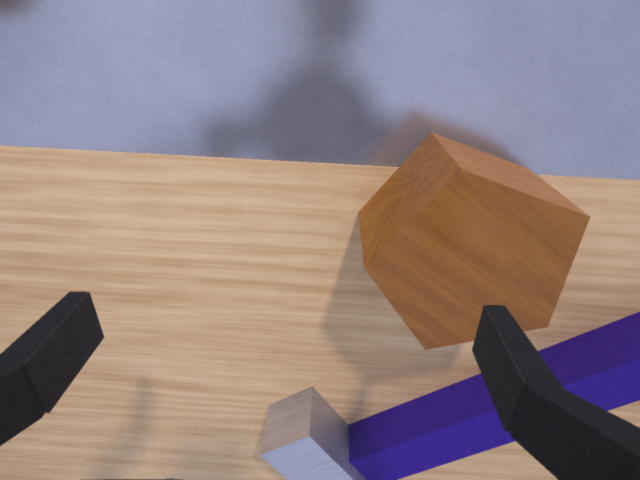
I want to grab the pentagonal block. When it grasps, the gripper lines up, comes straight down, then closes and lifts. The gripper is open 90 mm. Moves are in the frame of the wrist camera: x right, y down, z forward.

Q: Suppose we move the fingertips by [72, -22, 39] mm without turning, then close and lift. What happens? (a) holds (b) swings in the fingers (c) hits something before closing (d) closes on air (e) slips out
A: c

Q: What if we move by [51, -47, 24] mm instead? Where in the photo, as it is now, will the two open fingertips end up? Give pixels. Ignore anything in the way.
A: [313, 143] and [620, 150]
